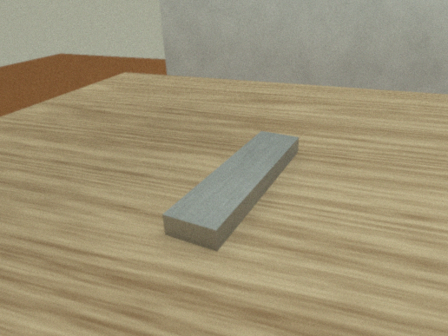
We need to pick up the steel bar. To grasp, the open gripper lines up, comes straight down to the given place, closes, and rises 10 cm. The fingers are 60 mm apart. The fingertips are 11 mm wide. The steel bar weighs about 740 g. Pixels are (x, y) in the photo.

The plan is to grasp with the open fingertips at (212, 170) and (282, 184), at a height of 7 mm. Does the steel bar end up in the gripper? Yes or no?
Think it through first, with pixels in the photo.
Way in: clear.
The fingers overlap it by 9 mm from their tips.
Width at the pads: 38 mm
Once gripped, the pads press on it head-on.
Weight: about 740 g
Center of mass: (244, 176), 2 mm horizontally from the middle of where it's gripped
The pads can hold that.
Answer: Yes
